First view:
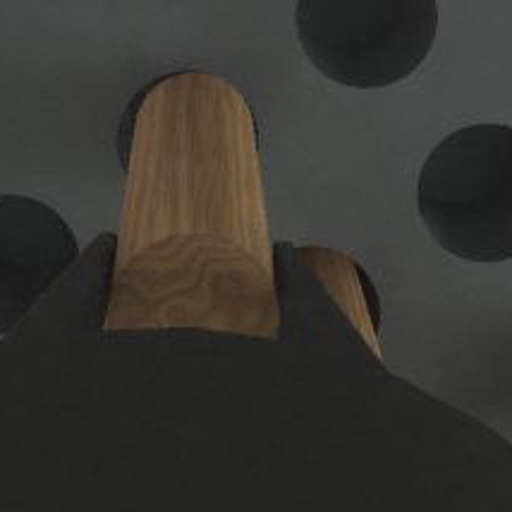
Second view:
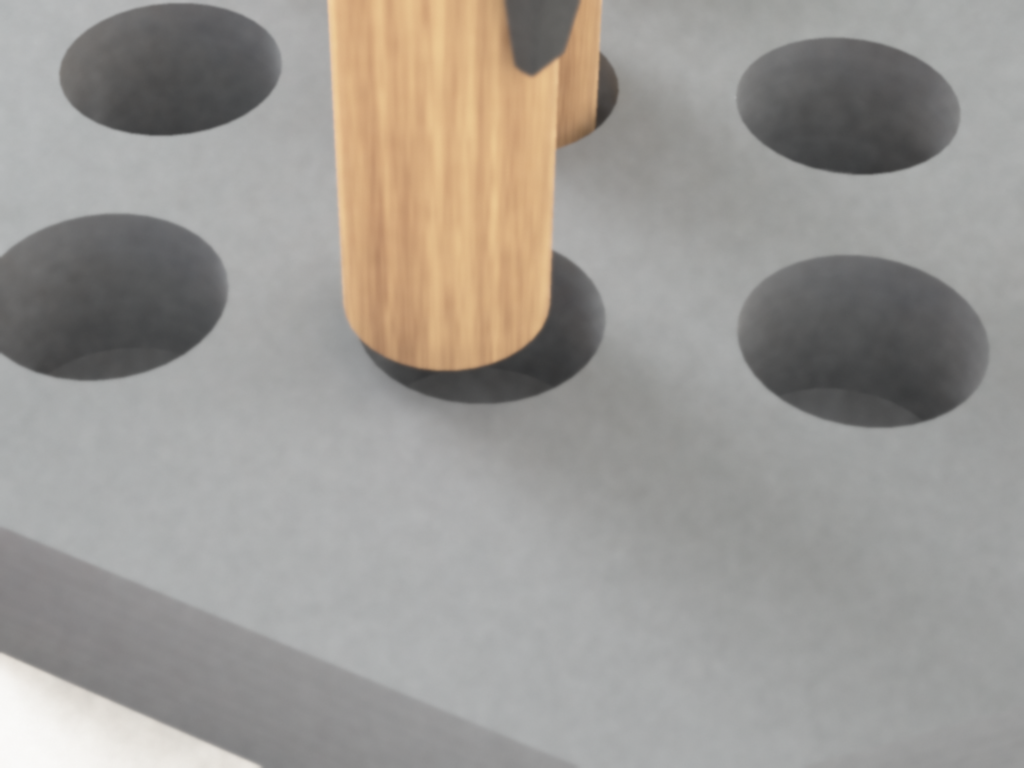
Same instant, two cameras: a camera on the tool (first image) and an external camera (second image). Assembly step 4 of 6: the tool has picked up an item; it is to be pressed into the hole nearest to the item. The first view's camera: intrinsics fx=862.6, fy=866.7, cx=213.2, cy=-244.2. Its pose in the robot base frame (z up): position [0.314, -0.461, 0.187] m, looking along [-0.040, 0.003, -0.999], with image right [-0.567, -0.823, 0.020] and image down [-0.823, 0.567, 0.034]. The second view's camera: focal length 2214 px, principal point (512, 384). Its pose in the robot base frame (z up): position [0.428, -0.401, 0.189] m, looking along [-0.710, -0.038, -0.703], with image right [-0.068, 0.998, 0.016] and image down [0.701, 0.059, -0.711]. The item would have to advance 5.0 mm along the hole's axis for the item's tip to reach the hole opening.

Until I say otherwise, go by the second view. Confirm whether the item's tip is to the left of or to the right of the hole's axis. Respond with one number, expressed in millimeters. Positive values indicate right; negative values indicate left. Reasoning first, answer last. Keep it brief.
Leading end at (446, 298), hole at (480, 315)
Gap along the axis ≈ 5.0 mm
Pushed straight in, it lands at (447, 331)
Its miss has a component of 33.9 px left
Scale that way ≈ 9.1 px/mm
Offset = 33.9 / 9.1 = 3.7 mm
So: -3.7

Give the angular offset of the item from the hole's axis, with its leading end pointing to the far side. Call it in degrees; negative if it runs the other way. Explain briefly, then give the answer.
Leading end at (446, 298)
30 mm back along its center line: (445, 73)
If it were straight, that would be at (445, 73)
The difference has a component of 0.0 px to the near side
At about 6.14 px/mm, that's 0.0 / 6.14 = 0.0 mm
Its tail end leans asin(0.0 / 30) = 0° that way
So: 0

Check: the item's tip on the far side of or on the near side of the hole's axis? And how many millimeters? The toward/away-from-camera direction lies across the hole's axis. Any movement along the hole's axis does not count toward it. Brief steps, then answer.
The second view: leading end at (446, 298), hole at (480, 315)
The first view: leading end at (194, 131), hole at (187, 141)
Let g be the gap along the axis, d the offset away from the second view's camera, and s the offset to the right in the second view
s ≈ -3.7 mm
In the second view it looks 1.9 mm out along the axis: 0.73 g + 0.68 d + 0.01 s = 1.9
In the first view it looks 1.2 mm across the axis (right is positive): 0.65 d - 0.76 s = 1.2
Solving: g = 5.0 mm, d = -2.5 mm
So: Near side, 2.5 mm
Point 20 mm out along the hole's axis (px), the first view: (186, 197)
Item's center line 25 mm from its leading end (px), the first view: (193, 205)
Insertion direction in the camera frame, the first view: [-0.02, -0.03, 1.00]
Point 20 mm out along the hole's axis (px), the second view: (482, 174)
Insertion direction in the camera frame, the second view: [-0.02, 0.71, 0.70]
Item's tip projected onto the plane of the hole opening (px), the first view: (194, 119)

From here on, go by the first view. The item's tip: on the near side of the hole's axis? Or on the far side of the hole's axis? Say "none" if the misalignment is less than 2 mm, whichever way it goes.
Near side

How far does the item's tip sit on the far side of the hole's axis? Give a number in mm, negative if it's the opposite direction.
-4.4
